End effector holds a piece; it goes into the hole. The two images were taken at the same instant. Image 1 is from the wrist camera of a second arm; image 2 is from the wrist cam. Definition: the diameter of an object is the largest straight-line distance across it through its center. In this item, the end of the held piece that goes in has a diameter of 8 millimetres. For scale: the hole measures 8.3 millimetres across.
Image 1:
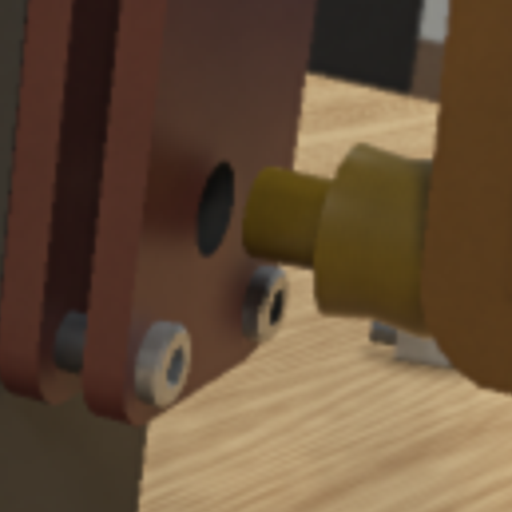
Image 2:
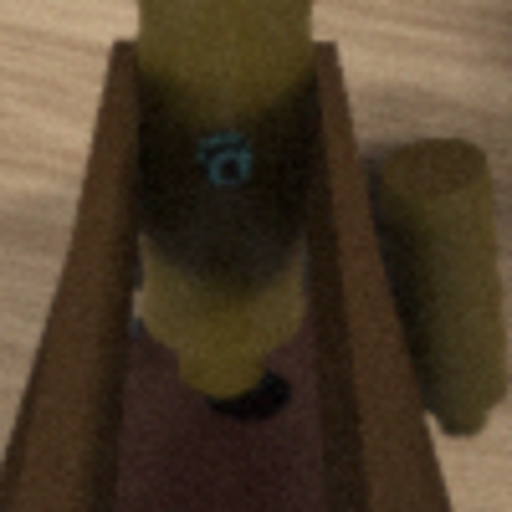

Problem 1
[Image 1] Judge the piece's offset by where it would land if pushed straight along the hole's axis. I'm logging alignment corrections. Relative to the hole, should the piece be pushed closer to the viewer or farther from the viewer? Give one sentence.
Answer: It should be pushed closer to the viewer.
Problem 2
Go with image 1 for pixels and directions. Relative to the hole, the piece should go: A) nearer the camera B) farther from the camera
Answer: A
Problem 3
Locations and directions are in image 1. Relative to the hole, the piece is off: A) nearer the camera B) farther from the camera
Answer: B
